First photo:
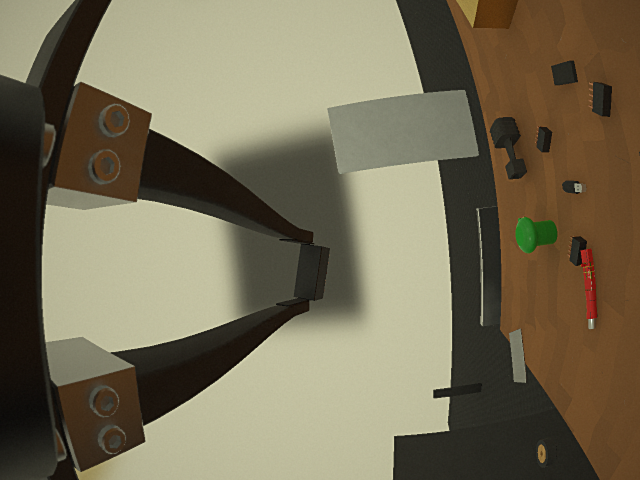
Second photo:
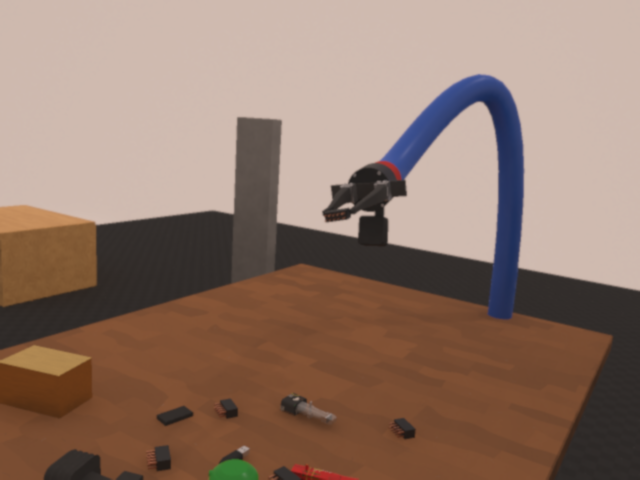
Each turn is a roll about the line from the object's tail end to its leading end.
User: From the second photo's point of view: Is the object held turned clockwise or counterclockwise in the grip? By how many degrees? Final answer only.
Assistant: counterclockwise, 5 degrees
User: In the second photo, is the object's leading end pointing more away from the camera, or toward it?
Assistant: toward
